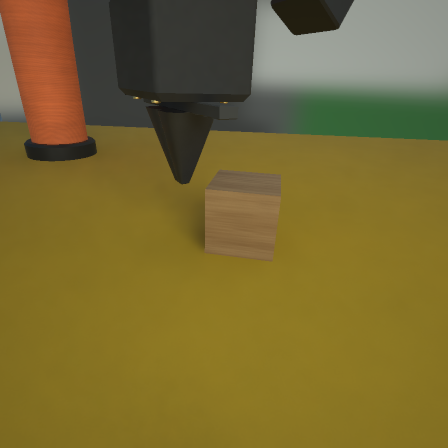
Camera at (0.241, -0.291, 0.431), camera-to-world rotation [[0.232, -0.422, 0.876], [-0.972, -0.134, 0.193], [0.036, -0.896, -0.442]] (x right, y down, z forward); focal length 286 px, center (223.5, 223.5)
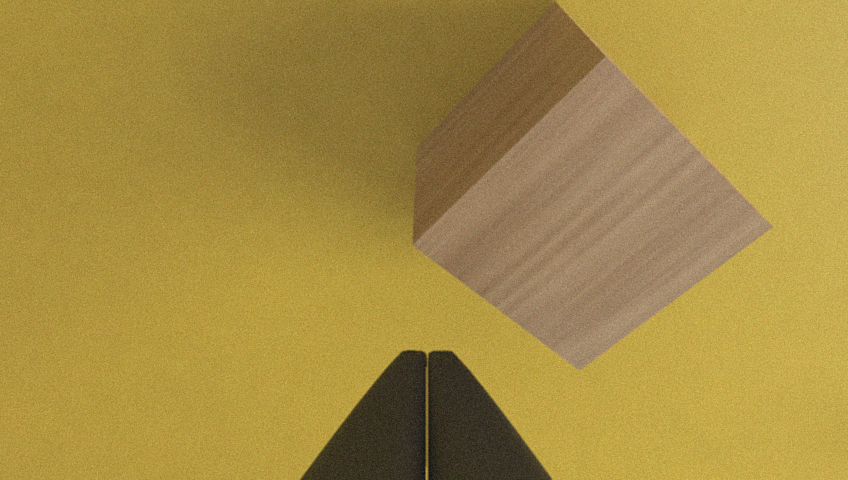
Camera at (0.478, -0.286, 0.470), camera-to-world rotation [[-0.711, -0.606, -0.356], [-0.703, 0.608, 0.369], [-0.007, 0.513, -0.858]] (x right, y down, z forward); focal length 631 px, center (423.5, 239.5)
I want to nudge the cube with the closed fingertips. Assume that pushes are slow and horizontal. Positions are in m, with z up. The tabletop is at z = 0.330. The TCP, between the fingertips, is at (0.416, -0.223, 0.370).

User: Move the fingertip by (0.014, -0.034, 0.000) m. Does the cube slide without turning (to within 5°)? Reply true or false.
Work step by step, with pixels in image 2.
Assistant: The push goes from (427, 359) to (505, 216).
In image 2, it goes mostly up.
The center of mass is at (567, 181). Projected to the push's height, it's at (585, 223).
The push's line passes left of the center of mass.
Pushing up, left of the center of mass, turns it clockwise.
Answer: false
